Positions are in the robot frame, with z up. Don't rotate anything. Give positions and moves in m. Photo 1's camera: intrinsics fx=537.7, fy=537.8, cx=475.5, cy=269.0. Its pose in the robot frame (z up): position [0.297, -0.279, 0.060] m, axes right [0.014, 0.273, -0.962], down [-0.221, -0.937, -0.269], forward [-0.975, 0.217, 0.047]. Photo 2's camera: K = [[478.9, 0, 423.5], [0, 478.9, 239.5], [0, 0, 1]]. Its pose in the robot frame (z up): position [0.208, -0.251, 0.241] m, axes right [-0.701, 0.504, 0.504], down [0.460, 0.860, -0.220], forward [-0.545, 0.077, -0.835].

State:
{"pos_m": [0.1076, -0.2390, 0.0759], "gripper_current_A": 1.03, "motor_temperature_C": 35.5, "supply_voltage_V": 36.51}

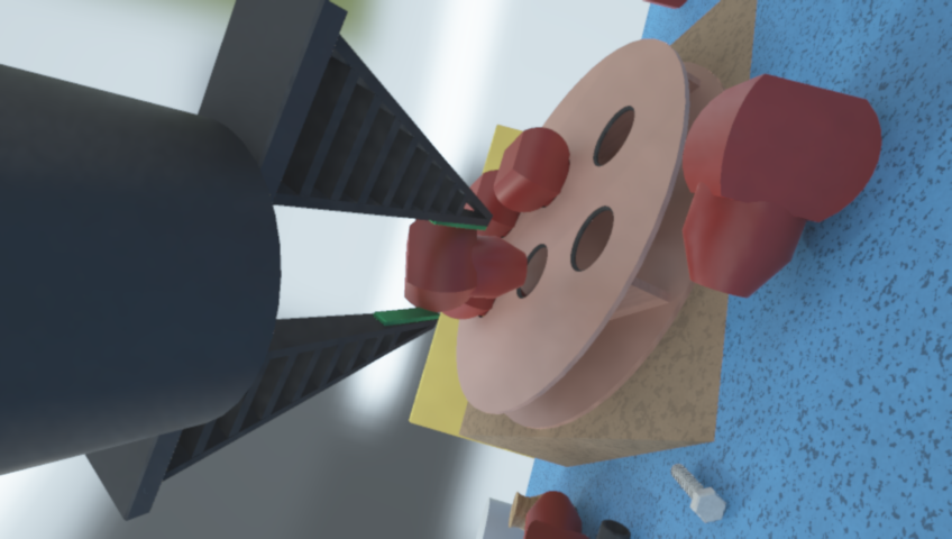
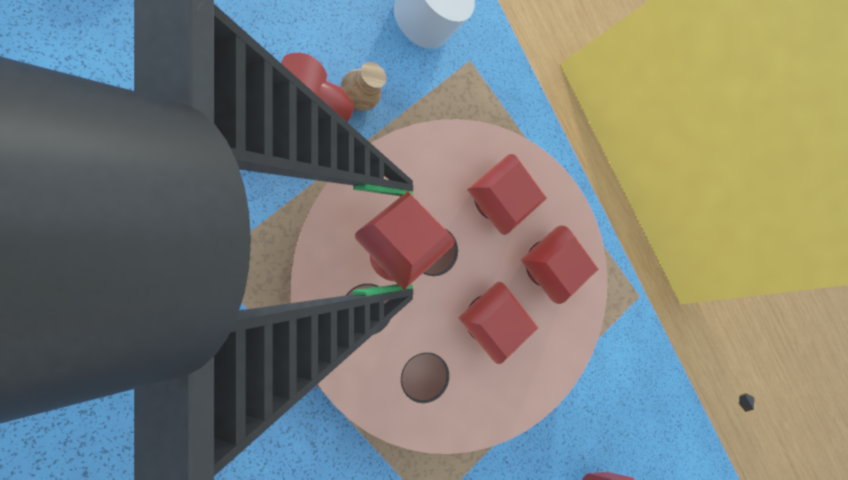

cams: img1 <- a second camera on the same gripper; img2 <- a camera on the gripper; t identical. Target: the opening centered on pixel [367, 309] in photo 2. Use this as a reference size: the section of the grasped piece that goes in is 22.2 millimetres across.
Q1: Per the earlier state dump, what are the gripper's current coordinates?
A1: [0.1076, -0.2390, 0.0759]

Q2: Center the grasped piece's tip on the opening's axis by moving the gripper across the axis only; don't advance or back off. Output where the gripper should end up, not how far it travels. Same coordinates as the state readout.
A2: [0.1250, -0.2246, 0.0687]
